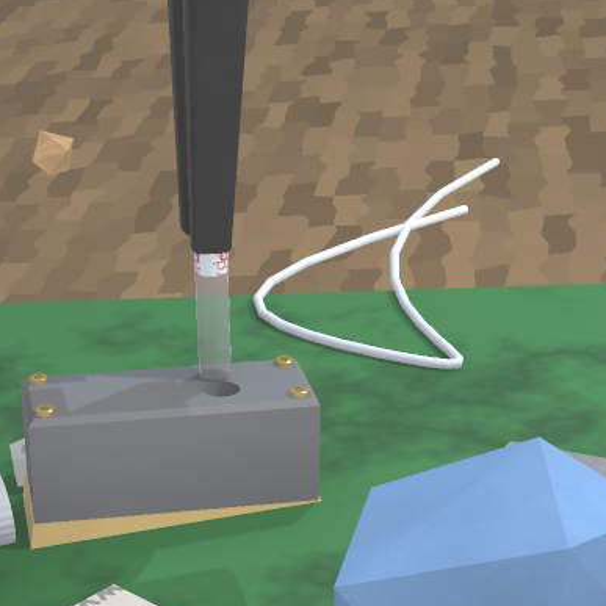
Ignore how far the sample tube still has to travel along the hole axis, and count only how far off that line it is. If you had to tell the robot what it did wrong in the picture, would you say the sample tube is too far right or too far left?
I'd say it's too far left.
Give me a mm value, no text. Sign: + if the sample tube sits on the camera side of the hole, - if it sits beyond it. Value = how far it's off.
-10.6
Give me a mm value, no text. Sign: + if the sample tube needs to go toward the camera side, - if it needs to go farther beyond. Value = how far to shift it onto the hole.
10.6
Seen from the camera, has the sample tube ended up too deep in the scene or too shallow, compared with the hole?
Too deep
